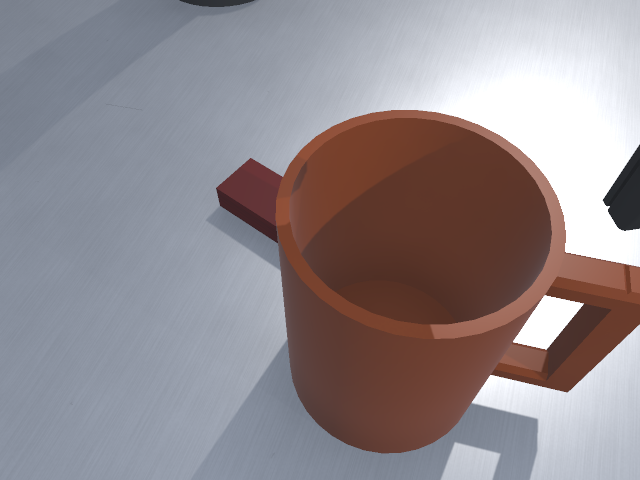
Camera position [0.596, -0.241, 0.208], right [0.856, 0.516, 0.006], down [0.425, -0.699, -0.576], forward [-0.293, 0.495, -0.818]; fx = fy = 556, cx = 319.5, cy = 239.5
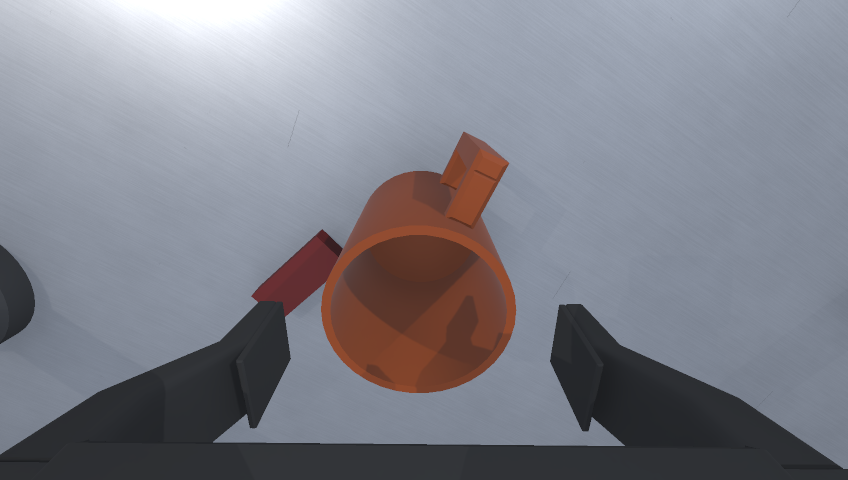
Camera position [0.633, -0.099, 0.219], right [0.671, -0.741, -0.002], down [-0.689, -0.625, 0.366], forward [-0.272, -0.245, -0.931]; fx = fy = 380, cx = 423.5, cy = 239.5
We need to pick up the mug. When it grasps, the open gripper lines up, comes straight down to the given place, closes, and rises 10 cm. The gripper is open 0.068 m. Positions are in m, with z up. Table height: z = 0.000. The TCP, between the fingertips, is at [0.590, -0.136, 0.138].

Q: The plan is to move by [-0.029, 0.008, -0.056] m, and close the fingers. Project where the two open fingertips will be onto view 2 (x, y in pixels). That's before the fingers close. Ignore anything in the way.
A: [276, 283] and [442, 284]

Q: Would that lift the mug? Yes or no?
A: Yes

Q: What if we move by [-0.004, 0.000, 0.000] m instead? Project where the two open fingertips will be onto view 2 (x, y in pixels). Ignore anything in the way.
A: [278, 340] and [542, 342]

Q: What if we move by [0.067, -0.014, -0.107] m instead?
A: [467, 127] and [608, 129]
